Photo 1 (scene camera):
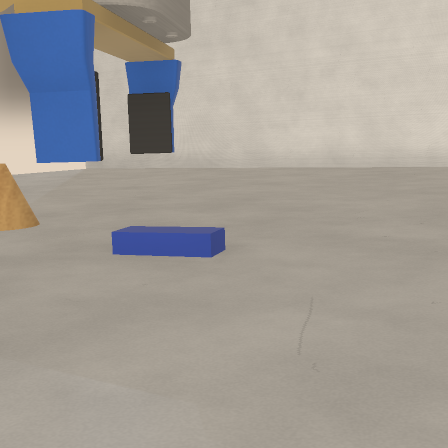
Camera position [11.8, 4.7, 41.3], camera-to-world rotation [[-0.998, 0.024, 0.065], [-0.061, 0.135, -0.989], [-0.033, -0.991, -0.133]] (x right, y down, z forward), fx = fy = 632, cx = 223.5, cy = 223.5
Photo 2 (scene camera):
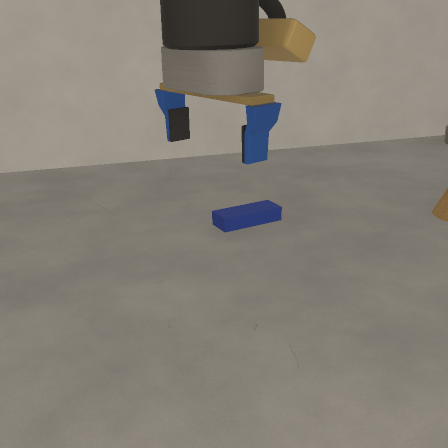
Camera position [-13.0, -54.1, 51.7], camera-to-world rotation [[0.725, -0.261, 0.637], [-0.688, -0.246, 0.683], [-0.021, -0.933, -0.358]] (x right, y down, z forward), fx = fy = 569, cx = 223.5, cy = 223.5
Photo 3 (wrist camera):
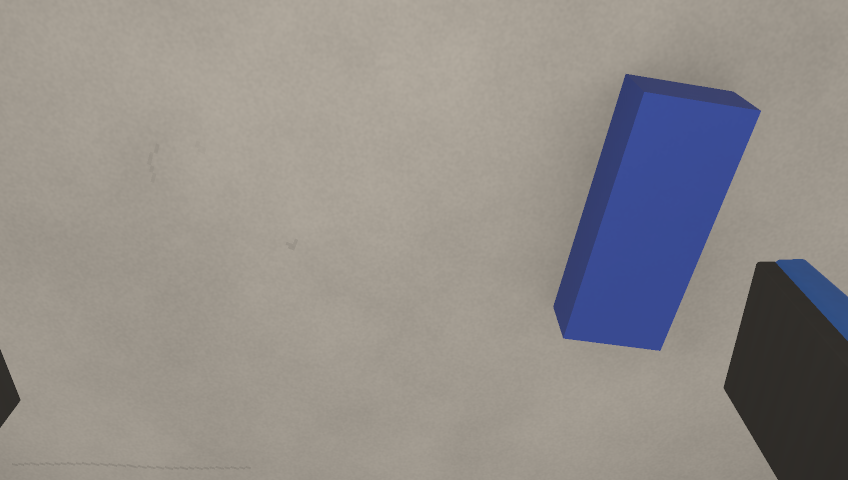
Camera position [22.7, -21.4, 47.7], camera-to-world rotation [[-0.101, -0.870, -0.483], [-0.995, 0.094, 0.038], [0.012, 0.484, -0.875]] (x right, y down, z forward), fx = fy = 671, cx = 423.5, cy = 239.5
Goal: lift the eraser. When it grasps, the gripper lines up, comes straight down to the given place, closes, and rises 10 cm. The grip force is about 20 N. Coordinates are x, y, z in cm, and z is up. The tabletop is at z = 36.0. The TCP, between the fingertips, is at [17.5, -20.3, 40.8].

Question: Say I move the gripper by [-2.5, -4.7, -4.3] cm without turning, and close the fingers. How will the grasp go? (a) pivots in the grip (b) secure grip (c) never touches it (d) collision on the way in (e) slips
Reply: b
